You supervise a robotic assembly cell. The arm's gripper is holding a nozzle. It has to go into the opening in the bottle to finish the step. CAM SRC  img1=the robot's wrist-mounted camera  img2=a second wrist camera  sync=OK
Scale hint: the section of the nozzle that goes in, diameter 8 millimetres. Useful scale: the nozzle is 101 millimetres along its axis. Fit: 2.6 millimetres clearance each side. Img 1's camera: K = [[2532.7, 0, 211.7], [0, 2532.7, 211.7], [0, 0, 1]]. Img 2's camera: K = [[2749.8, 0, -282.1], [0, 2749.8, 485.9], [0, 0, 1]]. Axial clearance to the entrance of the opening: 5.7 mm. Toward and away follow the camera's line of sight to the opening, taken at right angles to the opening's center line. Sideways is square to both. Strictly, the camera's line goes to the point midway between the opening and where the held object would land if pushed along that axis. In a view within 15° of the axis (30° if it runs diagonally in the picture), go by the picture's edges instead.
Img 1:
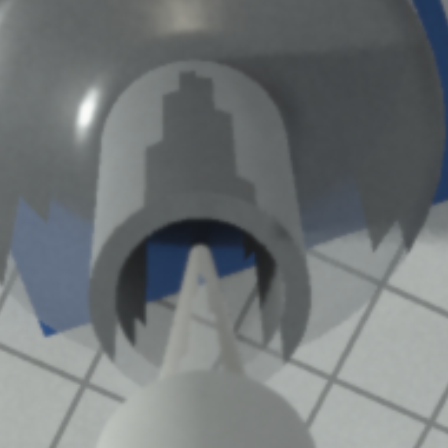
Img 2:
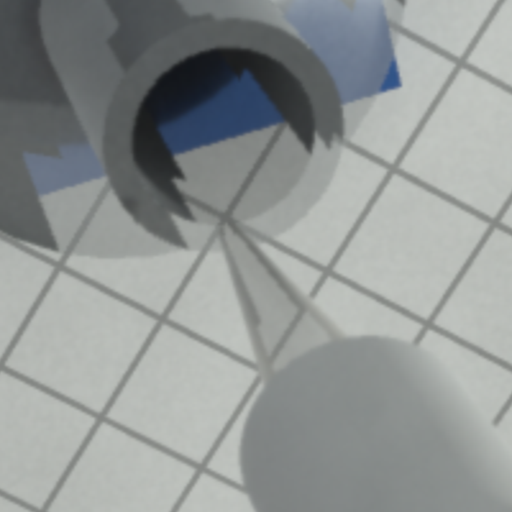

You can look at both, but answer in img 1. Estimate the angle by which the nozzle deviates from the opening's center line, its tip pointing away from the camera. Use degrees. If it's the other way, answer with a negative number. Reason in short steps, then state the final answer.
If it were straight, the nozzle would be seen about 19° from end-on
It's seen about 19° from end-on
Its tail end leans 19 - 19 = 0°
Answer: 0

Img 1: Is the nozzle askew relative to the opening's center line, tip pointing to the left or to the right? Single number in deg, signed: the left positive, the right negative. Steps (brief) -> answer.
Tip at [200, 255]
30 mm back along its center line: [204, 407]
If it were straight, that would be at [206, 407]
The difference has a component of 2.3 px to the left
At about 15.82 px/mm, that's 2.3 / 15.82 = 0.1 mm
Its tail end leans asin(0.1 / 30) = 0° that way
Answer: 0

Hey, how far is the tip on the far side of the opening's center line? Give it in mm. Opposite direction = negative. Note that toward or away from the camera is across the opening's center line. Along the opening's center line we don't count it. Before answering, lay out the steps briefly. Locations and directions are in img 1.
Img 1: tip at [200, 255], opening at [199, 298]
Img 2: tip at [229, 234], opening at [223, 137]
Let g be the gap along the axis, d the offset away from img 1's camera, and s the offset to the right in img 1
s ≈ 0.2 mm
In img 1 it looks -3.2 mm out along the axis: 0.34 g + 0.94 d = -3.2
In img 2 it looks 6.0 mm out along the axis: 0.32 g - 0.78 d - 0.54 s = 6.0
Solving: g = 5.7 mm, d = -5.5 mm
Answer: -5.5
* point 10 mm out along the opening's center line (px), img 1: [201, 344]
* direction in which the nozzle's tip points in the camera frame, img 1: [-0.01, -0.30, 0.95]
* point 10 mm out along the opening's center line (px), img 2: [248, 176]
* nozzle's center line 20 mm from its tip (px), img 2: [286, 327]
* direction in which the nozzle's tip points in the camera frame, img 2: [-0.01, -0.38, 0.92]
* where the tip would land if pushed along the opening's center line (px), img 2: [215, 210]
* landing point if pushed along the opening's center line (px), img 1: [199, 231]
